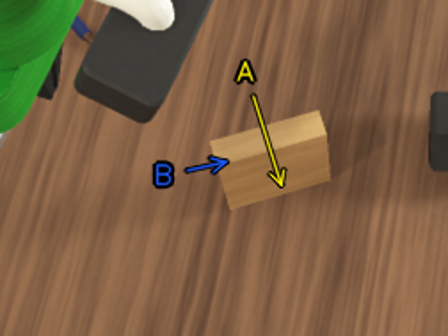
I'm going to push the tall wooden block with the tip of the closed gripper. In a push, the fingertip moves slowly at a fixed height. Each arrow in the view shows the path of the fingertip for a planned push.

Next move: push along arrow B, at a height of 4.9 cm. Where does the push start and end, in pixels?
From [187, 170] to [225, 162]

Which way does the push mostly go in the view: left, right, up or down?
right

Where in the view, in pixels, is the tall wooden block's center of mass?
[272, 161]

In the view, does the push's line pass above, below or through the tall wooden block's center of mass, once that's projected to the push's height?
Through it

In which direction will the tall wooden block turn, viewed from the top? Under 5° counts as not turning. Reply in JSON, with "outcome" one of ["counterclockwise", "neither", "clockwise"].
{"outcome": "neither"}
